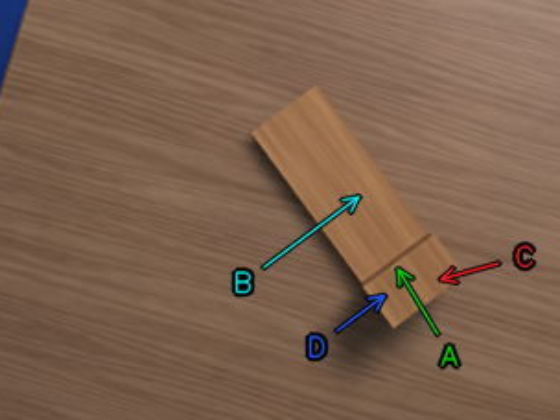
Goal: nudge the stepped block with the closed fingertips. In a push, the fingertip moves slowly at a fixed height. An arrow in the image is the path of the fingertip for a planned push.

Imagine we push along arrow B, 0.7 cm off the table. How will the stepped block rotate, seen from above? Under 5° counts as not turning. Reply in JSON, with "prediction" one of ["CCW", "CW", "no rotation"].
{"prediction": "CW"}
